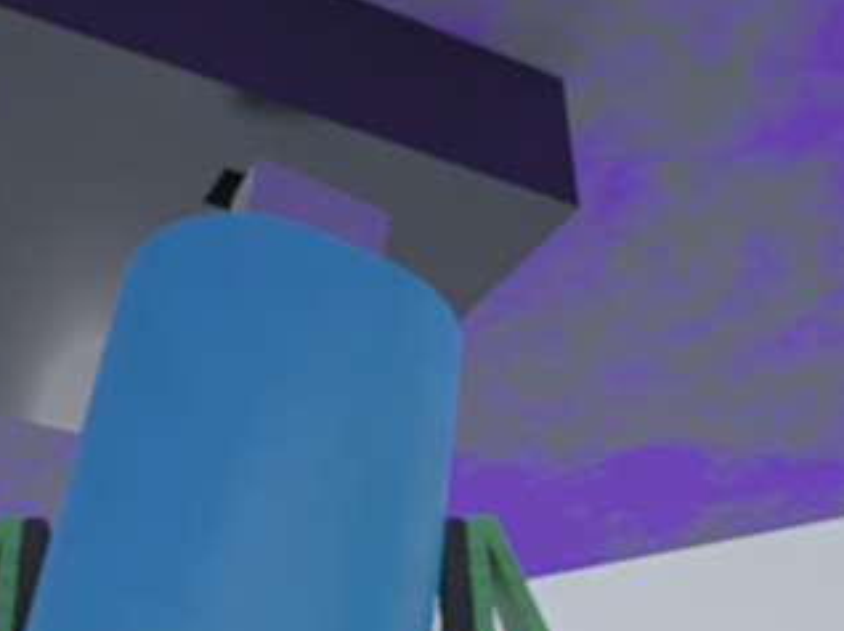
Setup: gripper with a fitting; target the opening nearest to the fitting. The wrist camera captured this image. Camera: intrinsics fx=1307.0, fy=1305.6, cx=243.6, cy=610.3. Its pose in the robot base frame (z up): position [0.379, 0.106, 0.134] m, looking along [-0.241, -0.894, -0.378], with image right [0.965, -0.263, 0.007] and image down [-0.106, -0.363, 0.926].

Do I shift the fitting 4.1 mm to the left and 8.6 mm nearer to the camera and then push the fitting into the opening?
Not yet. That move goes the wrong way. Tilt the fitting's back end 9° to the right and 6° further from the camera, pivoting on its tip. Turn it 3° clockwise, as seen from its back end. Shift the fitting 4.1 mm to the left and 8.6 mm further from the camera. Then guide it straight in.
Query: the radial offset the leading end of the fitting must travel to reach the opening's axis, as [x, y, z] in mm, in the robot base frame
[-5.9, -7.5, 0.0]
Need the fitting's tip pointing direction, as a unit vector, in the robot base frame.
[0.13, -0.14, -0.98]
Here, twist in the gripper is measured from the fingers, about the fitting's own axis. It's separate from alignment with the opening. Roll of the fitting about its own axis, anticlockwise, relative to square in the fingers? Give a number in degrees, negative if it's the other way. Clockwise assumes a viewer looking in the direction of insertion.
-22
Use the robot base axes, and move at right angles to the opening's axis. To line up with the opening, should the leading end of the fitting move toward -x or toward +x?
-x
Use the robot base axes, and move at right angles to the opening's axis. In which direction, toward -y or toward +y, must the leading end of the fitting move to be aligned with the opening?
-y
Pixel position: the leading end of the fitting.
[311, 203]
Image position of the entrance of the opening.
[274, 204]
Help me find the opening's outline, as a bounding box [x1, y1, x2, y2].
[201, 166, 348, 239]
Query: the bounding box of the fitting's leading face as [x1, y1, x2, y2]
[238, 156, 385, 246]
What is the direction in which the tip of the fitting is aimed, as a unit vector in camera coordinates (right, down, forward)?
[0.16, -0.87, 0.47]
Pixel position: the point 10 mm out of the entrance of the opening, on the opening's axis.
[276, 275]
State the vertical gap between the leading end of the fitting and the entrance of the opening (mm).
7.1
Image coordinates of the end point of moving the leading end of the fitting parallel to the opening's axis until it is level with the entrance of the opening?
[310, 150]
